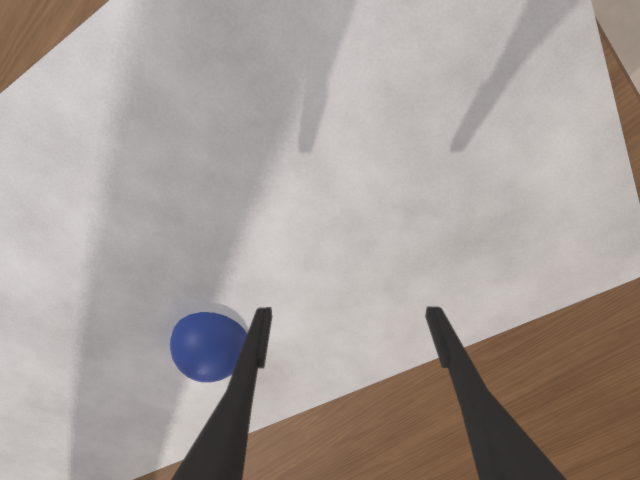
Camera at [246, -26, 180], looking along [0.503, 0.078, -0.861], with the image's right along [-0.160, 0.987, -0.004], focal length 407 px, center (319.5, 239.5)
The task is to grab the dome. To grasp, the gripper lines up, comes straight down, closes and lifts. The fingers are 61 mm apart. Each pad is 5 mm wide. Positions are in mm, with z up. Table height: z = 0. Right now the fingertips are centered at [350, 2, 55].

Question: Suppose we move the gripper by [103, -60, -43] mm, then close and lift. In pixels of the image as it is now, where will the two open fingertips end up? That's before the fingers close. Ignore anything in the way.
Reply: [163, 381] and [264, 381]

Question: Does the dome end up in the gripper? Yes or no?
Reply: No

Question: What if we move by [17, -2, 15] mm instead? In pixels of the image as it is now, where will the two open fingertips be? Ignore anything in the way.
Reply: [257, 369] and [415, 369]

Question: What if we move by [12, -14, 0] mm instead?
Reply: [235, 329] and [384, 328]

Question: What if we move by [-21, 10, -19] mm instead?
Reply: [307, 246] and [454, 245]

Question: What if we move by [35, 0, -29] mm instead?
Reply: [271, 326] and [392, 326]
